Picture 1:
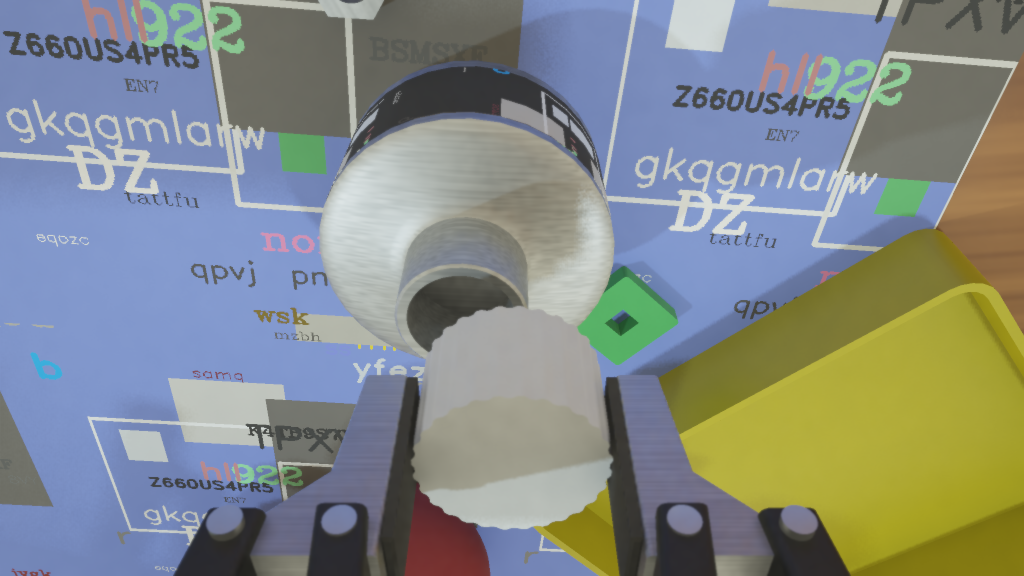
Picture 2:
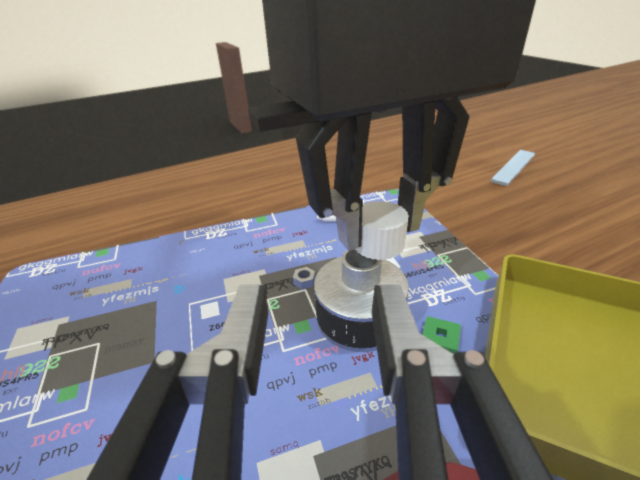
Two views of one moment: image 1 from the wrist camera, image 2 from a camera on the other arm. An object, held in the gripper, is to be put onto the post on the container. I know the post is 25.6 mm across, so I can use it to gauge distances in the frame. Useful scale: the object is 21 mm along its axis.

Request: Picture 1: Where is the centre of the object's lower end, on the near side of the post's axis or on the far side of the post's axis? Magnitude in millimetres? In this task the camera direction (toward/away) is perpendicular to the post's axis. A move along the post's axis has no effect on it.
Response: 3.6 mm to the far side

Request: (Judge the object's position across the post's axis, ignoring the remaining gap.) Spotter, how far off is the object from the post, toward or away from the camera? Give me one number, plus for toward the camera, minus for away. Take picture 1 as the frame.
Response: -3.6 mm

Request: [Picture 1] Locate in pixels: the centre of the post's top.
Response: [461, 320]

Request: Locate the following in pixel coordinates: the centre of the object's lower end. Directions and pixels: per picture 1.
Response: [512, 375]

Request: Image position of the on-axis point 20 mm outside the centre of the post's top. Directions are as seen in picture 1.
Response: [455, 395]

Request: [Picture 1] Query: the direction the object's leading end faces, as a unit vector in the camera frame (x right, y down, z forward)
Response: [0.00, -0.59, 0.81]

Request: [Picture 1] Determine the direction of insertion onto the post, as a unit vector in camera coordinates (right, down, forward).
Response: [0.00, -0.59, 0.81]

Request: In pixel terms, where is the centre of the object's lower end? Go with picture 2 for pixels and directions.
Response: [378, 243]

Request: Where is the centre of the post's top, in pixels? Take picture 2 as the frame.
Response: [361, 257]

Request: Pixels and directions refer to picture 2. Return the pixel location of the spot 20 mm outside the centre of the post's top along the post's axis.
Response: [362, 232]

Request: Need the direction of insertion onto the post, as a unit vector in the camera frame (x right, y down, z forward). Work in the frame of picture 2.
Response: [0.04, 0.81, 0.59]

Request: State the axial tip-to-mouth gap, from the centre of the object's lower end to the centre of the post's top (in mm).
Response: 10.7

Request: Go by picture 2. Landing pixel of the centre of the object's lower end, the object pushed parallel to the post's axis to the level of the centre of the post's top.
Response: [377, 257]

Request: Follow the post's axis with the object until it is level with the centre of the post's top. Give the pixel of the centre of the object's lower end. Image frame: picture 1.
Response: [512, 337]
